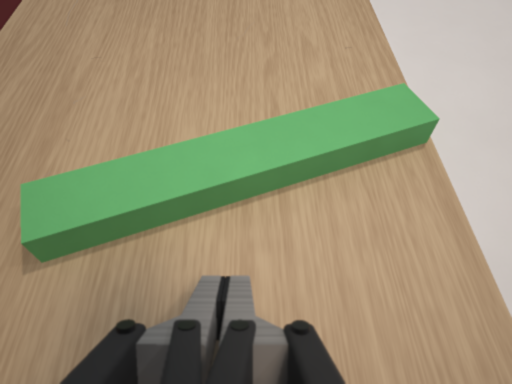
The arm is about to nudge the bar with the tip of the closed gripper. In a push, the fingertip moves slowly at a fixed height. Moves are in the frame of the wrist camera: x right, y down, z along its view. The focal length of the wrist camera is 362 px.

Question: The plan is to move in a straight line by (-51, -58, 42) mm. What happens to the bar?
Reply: It slides, and turns clockwise by about 30° (seen from above).

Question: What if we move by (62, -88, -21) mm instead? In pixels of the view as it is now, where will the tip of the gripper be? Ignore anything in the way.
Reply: (430, 18)

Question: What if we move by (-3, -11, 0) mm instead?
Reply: (217, 261)

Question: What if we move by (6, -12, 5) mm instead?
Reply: (241, 256)
